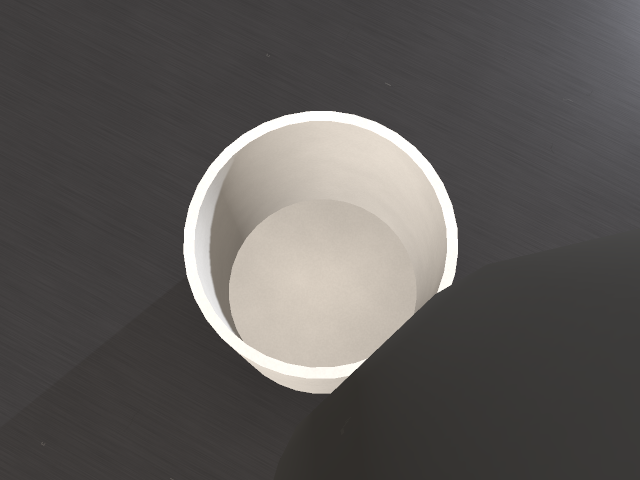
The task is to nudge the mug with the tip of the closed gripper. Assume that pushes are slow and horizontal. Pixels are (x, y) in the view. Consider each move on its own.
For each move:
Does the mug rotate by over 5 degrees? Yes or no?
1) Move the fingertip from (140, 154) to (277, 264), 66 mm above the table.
Yes
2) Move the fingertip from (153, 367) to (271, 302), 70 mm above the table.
No
